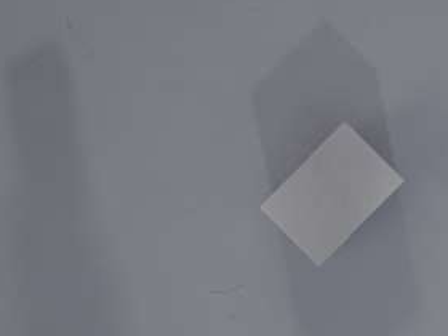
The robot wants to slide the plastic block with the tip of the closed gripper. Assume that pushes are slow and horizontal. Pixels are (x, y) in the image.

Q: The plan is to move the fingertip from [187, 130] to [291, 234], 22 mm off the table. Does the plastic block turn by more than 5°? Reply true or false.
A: true
